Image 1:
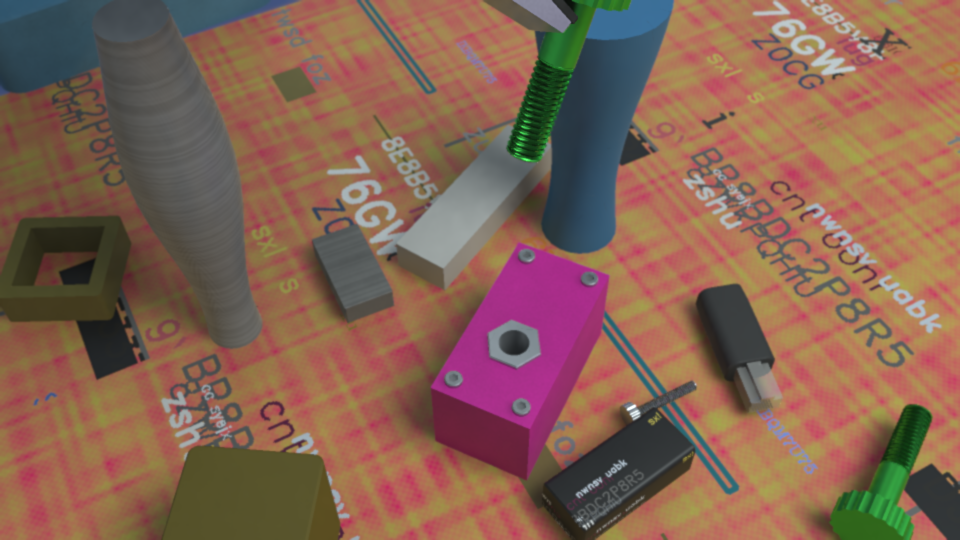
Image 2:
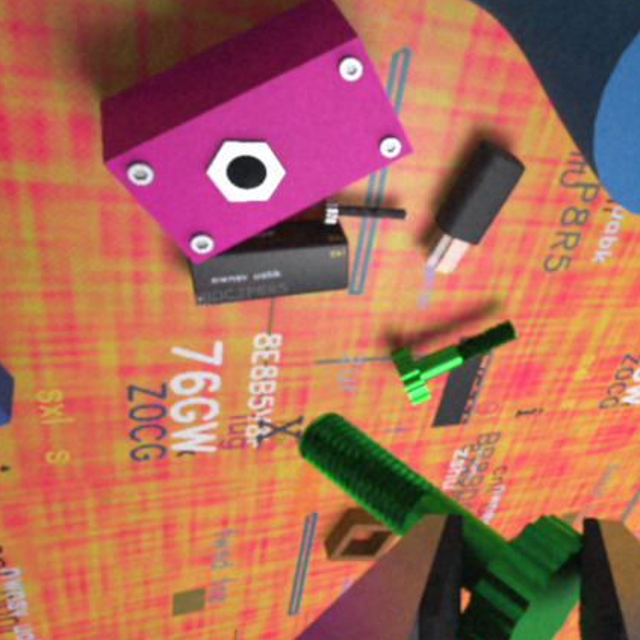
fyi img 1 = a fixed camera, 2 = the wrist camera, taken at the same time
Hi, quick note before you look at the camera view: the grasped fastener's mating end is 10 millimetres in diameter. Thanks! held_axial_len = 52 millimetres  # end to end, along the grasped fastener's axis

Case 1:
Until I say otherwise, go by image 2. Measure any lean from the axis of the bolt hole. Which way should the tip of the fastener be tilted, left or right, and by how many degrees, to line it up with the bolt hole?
Right, 26 degrees

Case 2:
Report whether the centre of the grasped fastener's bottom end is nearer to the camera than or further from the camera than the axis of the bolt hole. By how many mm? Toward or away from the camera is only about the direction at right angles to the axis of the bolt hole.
further, 2.7 mm

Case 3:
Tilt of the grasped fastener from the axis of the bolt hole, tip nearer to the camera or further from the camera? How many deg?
further, 1°

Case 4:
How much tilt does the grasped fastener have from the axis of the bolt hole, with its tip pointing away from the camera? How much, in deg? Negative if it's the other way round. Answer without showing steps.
+1

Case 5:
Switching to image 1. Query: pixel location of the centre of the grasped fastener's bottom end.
(523, 153)

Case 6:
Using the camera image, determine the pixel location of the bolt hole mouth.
(513, 342)

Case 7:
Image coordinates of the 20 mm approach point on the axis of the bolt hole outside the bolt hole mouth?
(515, 306)

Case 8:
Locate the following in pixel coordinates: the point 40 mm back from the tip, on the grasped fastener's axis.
(575, 7)

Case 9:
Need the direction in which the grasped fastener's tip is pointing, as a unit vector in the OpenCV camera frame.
[-0.29, 0.82, 0.49]

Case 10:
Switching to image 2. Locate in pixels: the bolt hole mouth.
(246, 172)

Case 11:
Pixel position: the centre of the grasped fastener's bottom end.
(320, 435)

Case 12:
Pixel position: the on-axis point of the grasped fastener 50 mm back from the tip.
(540, 606)

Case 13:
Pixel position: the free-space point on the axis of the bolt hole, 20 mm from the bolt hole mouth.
(259, 213)

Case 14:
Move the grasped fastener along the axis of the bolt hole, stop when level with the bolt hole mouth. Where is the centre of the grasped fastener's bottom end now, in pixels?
(243, 183)

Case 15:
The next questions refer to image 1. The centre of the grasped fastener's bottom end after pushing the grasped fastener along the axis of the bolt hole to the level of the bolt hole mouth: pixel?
(516, 350)
